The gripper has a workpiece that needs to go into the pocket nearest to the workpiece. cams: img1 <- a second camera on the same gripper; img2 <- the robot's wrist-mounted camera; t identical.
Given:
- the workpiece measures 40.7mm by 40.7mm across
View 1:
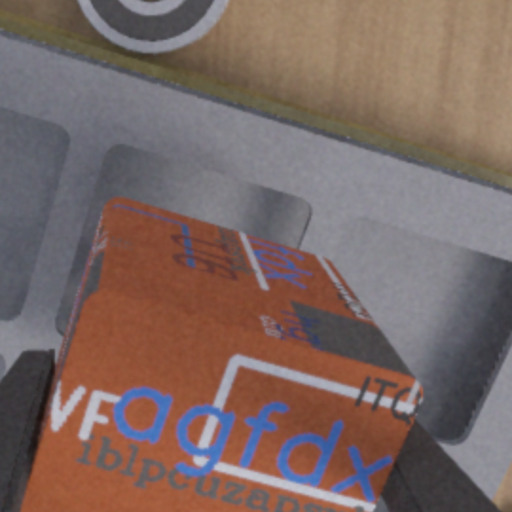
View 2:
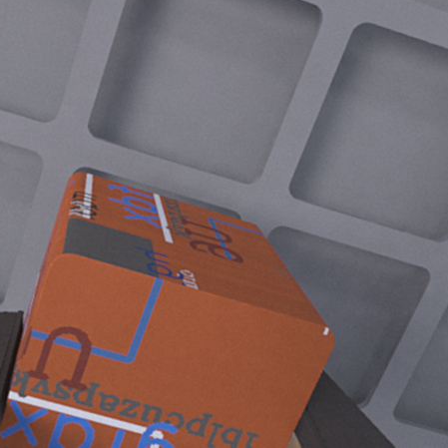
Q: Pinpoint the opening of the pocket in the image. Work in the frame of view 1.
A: (181, 269)
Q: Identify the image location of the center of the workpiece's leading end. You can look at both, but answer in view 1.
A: (187, 334)
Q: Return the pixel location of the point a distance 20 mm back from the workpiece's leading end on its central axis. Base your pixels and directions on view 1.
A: (195, 394)
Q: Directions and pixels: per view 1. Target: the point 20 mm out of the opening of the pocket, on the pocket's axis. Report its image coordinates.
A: (186, 311)
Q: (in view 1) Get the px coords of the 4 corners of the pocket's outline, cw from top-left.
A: (109, 139), (316, 202), (246, 388), (51, 334)
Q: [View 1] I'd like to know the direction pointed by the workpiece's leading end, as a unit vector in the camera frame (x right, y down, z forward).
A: [-0.01, -0.24, 0.97]
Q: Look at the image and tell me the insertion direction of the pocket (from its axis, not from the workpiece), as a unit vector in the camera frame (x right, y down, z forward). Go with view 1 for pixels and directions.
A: [-0.01, -0.25, 0.97]
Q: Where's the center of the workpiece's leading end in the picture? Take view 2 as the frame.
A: (137, 286)
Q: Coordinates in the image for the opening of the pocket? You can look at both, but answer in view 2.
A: (134, 268)
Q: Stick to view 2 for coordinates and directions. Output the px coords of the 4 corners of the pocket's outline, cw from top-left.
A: (75, 163), (246, 214), (187, 363), (27, 319)
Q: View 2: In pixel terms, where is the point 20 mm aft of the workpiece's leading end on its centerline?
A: (143, 338)
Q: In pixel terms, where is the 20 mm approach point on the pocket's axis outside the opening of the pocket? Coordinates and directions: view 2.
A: (138, 308)
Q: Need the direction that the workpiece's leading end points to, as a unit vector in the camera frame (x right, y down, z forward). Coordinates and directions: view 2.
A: [0.00, -0.28, 0.96]
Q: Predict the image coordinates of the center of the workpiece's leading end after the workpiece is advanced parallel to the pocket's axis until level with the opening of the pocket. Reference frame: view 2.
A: (133, 250)
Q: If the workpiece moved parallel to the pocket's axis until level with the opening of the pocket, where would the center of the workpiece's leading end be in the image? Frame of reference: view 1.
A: (182, 291)
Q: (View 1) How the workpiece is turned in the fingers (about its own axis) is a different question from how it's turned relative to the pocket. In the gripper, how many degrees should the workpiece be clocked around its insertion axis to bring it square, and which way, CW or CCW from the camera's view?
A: 14° CCW
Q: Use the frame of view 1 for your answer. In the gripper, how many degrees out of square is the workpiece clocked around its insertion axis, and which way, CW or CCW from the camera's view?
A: 14° CW
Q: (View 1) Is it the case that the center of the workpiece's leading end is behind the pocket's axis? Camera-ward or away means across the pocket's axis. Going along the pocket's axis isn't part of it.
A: yes
